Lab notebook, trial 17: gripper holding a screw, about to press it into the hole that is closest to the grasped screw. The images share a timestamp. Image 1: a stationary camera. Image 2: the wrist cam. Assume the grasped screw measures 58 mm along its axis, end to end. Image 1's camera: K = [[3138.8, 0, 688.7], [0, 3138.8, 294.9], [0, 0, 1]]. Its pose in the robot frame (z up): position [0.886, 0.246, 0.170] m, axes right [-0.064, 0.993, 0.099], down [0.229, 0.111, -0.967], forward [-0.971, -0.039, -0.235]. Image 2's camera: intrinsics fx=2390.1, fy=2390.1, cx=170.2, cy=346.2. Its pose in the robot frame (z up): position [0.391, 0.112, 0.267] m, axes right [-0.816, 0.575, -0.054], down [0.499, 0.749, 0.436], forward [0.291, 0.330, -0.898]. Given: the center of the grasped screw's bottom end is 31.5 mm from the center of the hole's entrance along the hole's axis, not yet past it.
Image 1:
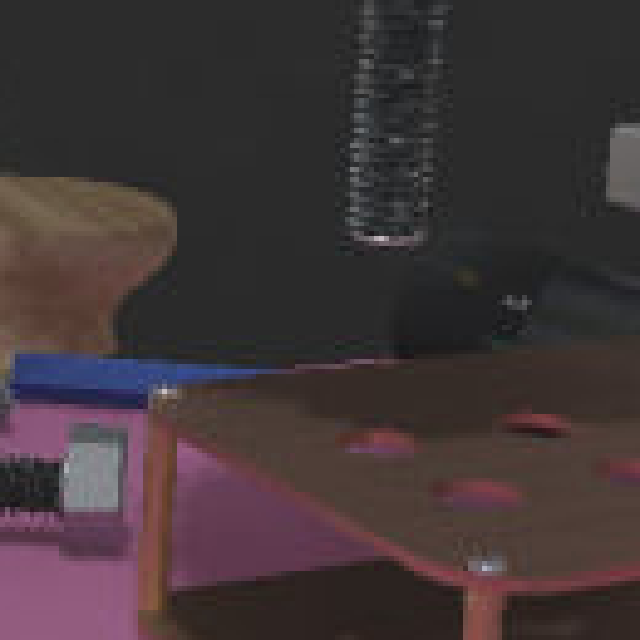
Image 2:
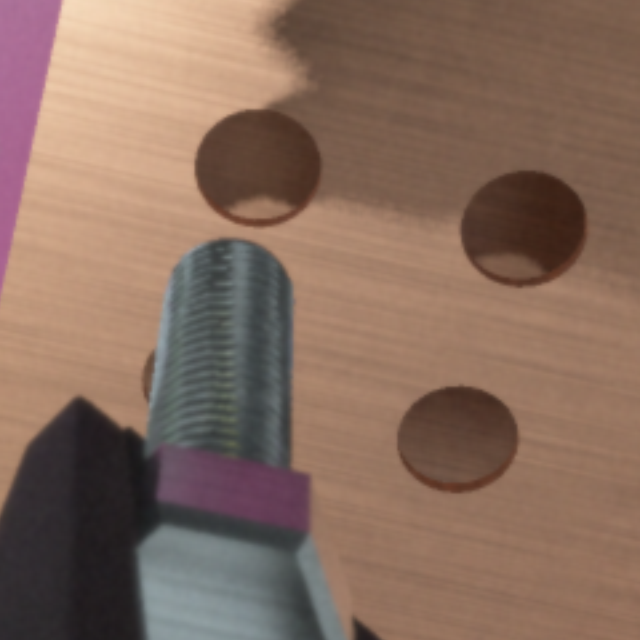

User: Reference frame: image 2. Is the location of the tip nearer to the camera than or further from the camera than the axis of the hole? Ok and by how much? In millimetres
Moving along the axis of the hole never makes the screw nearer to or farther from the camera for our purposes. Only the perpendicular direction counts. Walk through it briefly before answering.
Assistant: Image 2: tip at [229, 293], hole at [258, 168]
Image 1: tip at [386, 236], hole at [380, 443]
Let g be the gap along the axis, d the offset away from image 2's camera, and s the offset to the right in image 2
s ≈ -2.0 mm
In image 2 it looks 11.5 mm out along the axis: 0.37 g + 0.93 d + 0.01 s = 11.5
In image 1 it looks 29.8 mm out along the axis: 0.96 g - 0.21 d + 0.2 s = 29.8
Solving: g = 31.4 mm, d = -0.1 mm
Answer: 0.1 mm nearer

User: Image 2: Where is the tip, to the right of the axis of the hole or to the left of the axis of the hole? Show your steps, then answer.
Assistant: Tip at [229, 293], hole at [258, 168]
Gap along the axis ≈ 31.5 mm
Pushed straight in, it lands at [239, 166]
Its miss has a component of 19.1 px to the left
Scale that way ≈ 9.67 px/mm
Offset = 19.1 / 9.67 = 2.0 mm
Answer: Left
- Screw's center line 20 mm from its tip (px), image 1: [396, 100]
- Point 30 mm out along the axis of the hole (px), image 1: [395, 245]
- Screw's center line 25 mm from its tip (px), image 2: [219, 420]
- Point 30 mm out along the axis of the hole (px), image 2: [251, 289]
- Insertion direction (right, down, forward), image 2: [0.05, -0.44, 0.90]
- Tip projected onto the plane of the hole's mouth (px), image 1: [369, 445]

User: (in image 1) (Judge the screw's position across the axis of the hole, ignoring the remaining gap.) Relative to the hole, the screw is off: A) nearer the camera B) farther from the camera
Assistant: A

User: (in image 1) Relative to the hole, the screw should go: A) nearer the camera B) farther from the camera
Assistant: B
